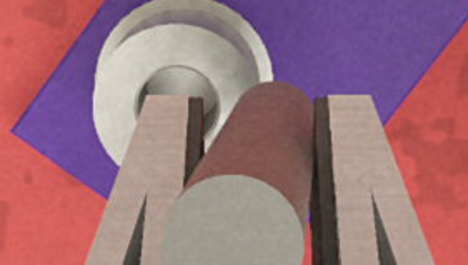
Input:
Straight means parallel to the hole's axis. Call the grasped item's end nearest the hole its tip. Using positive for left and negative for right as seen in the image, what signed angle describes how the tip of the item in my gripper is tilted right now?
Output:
-4°
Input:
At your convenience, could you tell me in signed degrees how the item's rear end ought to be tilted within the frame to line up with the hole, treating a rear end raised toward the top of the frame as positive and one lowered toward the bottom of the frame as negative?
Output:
-3°
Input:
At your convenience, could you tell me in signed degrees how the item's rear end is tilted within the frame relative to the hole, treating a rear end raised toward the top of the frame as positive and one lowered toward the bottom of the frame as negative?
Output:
+3°
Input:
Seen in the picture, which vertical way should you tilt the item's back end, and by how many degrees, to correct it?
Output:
Down, 3°
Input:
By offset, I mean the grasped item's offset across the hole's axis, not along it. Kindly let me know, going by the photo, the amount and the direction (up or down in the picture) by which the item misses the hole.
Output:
Up, 1 mm
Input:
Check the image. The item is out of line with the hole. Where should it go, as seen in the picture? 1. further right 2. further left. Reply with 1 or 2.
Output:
2
